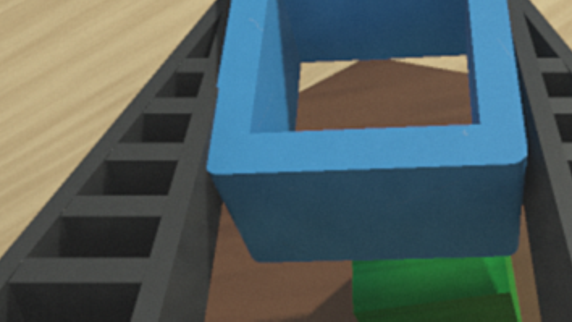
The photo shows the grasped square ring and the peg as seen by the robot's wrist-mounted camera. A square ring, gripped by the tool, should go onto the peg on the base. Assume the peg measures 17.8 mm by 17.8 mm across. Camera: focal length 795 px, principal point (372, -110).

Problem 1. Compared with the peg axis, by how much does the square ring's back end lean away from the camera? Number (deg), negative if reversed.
-4
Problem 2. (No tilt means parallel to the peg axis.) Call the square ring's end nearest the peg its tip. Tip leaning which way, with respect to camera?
Away from the camera.
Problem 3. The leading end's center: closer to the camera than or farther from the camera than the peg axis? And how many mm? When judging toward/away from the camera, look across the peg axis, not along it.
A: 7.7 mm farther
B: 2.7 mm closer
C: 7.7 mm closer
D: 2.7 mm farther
A
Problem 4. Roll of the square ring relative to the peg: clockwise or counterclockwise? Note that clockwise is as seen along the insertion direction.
clockwise
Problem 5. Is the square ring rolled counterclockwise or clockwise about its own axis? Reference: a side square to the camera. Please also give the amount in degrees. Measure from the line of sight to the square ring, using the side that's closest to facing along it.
clockwise, 9 degrees
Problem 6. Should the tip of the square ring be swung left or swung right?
It should be swung right.
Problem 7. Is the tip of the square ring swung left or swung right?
It's swung left.
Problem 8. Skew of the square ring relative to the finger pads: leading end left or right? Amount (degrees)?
right, 5 degrees
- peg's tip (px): (423, 224)
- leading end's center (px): (383, 135)
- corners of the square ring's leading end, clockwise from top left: (275, 40), (493, 29), (520, 257), (248, 264)
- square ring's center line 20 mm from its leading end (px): (366, 37)
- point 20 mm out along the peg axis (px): (390, 135)
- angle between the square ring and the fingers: 78 degrees
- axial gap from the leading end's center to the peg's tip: 8.7 mm
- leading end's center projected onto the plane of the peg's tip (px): (397, 171)
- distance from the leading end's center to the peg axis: 7.7 mm
